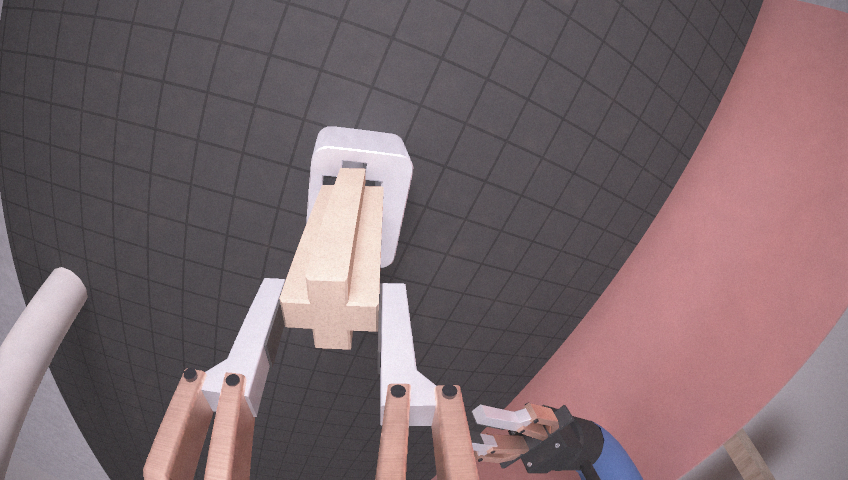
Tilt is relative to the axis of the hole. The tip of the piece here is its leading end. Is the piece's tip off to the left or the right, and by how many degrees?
The right, 6°
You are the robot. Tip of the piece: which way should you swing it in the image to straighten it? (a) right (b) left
b
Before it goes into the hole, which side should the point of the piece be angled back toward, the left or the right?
It should be angled back toward the left.
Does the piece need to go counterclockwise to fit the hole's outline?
No
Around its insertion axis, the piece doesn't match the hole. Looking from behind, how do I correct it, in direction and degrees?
Clockwise by 7°
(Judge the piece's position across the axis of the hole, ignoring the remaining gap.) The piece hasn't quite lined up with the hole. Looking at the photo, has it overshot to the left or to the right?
It has overshot to the right.
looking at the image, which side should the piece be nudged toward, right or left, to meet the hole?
left
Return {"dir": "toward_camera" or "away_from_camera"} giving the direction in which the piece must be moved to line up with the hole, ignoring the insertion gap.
{"dir": "away_from_camera"}
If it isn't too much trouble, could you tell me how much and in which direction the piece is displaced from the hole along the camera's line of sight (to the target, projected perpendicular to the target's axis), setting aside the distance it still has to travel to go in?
2 mm toward the camera
